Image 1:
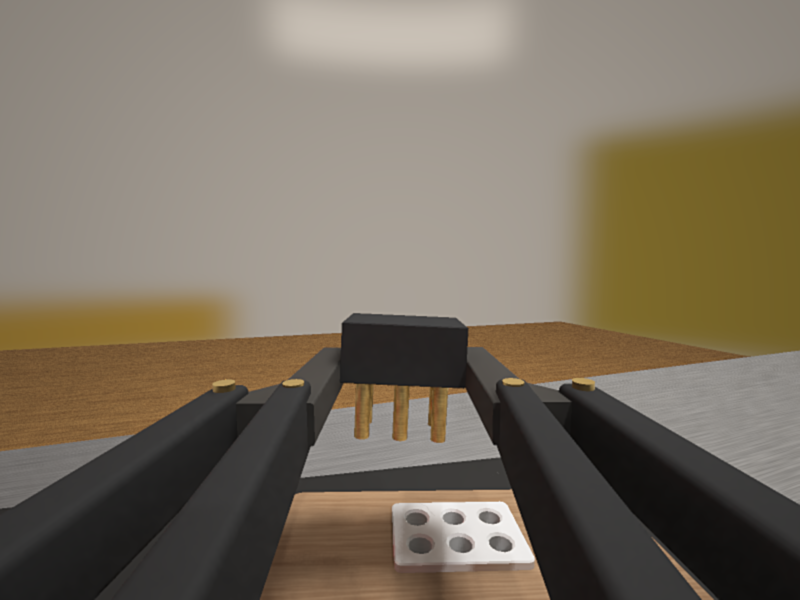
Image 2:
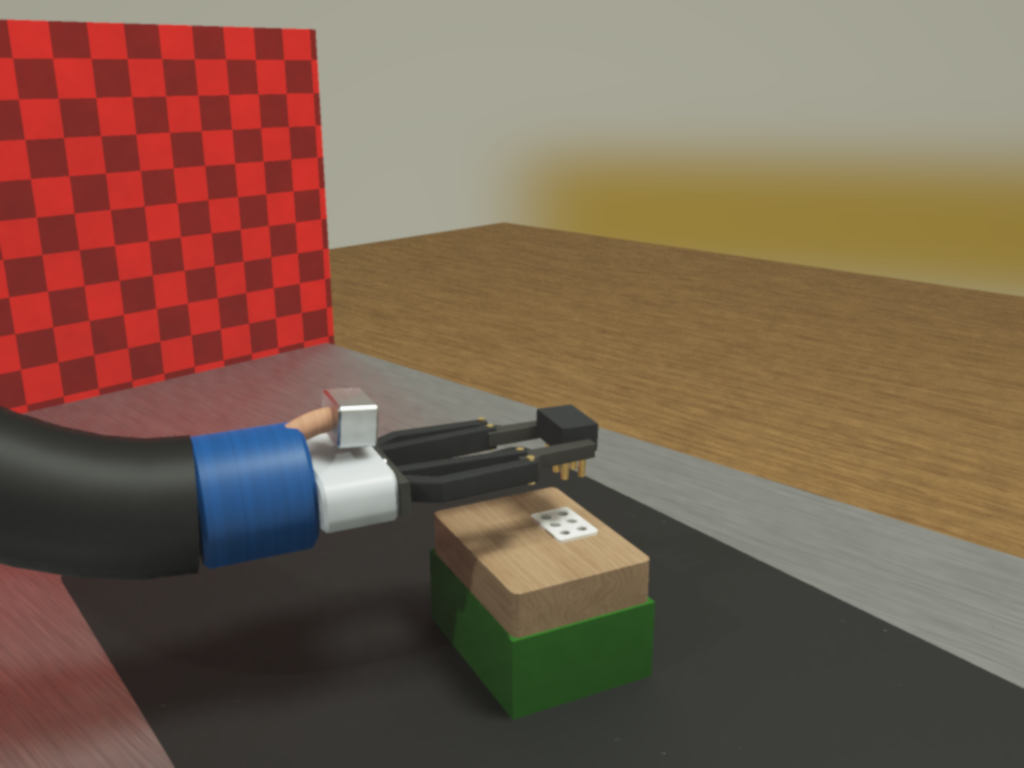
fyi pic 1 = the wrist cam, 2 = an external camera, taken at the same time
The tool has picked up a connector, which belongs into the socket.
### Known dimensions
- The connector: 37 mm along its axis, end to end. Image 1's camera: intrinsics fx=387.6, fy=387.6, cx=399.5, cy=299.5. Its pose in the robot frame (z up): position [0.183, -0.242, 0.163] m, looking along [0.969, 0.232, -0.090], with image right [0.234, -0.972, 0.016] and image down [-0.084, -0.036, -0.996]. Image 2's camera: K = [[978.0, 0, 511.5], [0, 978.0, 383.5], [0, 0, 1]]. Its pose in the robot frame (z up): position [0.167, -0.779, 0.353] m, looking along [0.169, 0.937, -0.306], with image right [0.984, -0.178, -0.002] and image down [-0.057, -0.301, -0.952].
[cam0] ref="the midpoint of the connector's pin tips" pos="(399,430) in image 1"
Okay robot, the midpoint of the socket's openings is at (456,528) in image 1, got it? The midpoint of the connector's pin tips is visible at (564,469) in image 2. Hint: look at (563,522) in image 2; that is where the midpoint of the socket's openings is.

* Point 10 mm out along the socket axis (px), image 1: (457,498)
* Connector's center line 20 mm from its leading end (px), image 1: (402,370)
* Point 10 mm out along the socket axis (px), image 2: (563,507)
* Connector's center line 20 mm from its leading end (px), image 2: (566,440)
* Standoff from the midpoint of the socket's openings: 27 mm
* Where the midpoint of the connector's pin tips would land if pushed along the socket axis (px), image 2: (564,508)
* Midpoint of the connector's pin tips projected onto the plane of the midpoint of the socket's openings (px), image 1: (398,508)
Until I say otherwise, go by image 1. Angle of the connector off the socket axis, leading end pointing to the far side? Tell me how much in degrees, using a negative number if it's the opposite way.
-1.1
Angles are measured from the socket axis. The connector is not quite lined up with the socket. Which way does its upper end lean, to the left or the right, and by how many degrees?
To the right, 1.6°
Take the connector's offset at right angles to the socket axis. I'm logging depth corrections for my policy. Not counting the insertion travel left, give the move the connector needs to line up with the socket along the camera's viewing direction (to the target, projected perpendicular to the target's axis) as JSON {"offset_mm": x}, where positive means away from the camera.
{"offset_mm": -8}
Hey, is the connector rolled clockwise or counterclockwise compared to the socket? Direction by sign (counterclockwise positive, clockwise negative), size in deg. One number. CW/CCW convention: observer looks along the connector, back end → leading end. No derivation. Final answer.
-3.1
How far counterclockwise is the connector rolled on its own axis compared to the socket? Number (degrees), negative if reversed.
-3.1
